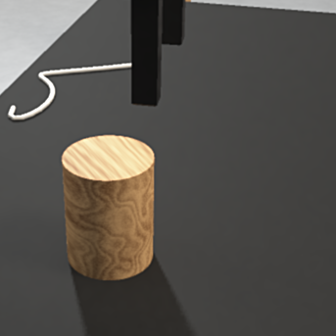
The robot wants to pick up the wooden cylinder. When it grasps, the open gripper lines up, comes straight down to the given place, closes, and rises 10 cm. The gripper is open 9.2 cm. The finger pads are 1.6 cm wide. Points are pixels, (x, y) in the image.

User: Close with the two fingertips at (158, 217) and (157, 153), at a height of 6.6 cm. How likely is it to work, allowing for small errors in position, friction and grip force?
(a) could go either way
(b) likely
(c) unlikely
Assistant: c
